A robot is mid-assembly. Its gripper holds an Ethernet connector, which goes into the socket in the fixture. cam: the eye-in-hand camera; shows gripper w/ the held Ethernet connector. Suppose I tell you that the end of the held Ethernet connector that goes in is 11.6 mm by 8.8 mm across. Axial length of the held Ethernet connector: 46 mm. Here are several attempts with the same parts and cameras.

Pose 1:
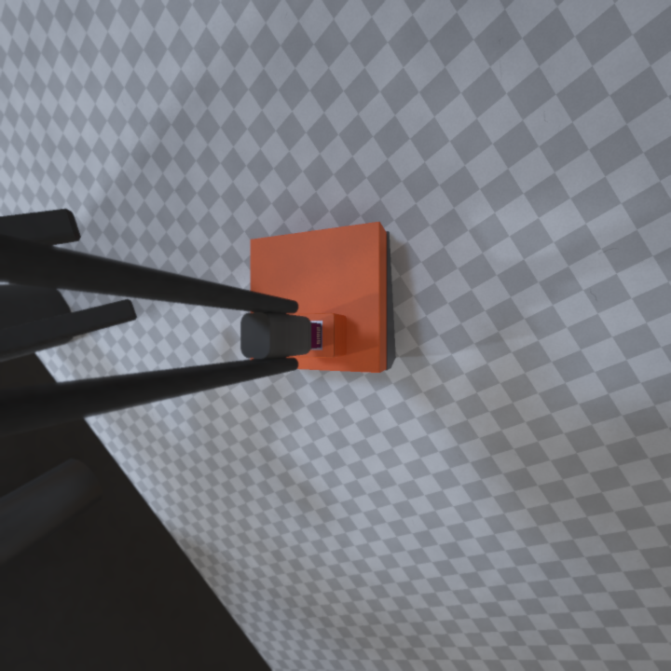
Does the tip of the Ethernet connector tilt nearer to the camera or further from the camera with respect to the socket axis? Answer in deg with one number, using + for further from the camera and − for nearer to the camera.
0

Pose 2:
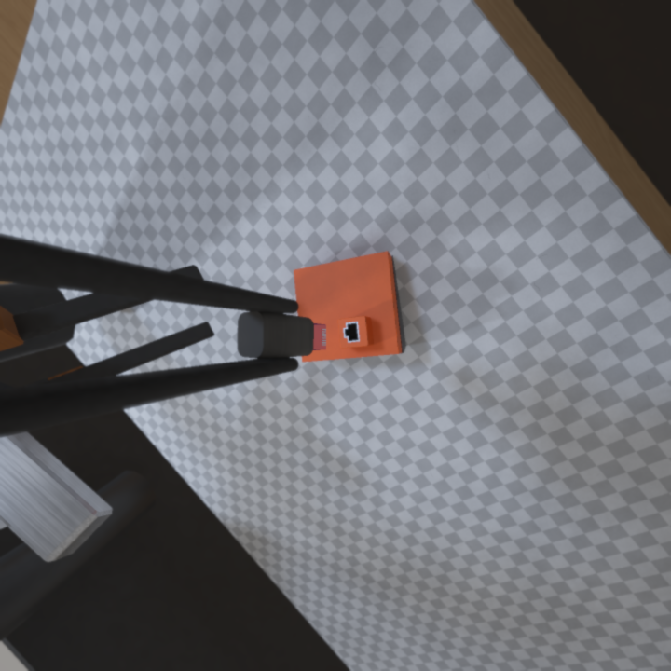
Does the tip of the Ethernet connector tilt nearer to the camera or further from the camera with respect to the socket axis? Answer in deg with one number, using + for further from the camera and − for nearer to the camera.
-8
